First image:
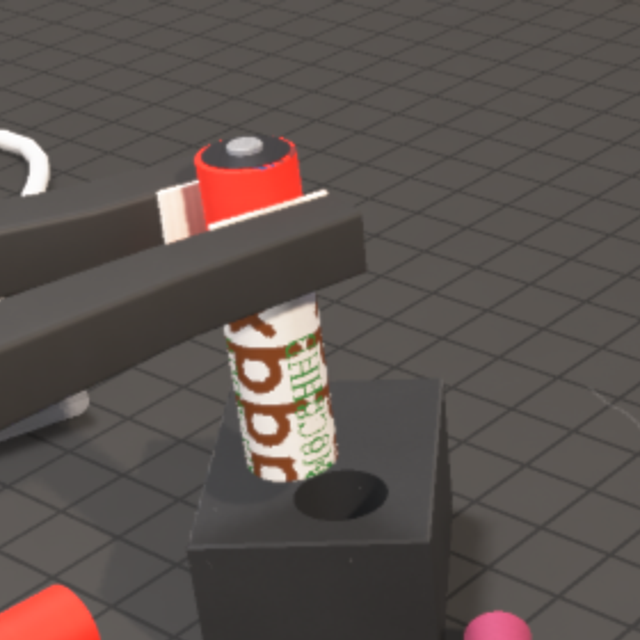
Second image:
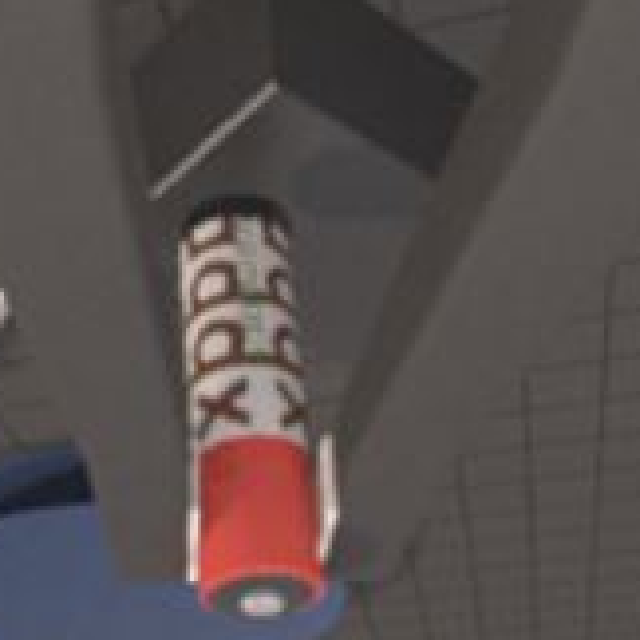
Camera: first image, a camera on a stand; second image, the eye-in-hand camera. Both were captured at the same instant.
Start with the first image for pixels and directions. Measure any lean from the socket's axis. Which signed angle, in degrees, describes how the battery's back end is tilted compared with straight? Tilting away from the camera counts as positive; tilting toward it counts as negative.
+2°

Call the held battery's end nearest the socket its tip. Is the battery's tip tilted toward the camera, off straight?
Yes.

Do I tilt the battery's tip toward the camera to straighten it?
No.

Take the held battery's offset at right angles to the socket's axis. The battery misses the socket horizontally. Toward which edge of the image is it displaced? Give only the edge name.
left

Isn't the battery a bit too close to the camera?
Yes
